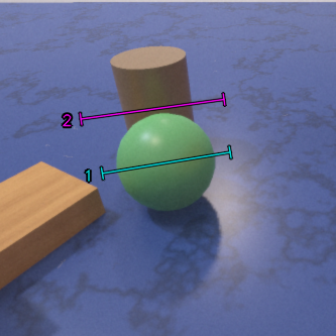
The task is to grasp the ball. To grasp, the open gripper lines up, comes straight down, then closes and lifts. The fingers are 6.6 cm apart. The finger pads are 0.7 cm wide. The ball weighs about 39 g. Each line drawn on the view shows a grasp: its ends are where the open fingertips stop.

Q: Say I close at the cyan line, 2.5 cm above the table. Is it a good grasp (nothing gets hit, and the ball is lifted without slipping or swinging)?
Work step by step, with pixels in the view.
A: Open fingertips: (102, 173) and (230, 152)
Way in: clear.
The fingers overlap it by 2.5 cm from their tips.
Width at the pads: 4.9 cm
Once gripped, the pads press on it head-on.
Weight: about 39 g
Center of mass: (167, 162), 0.0 cm horizontally from the middle of where it's gripped
The pads can hold that.
Answer: Yes
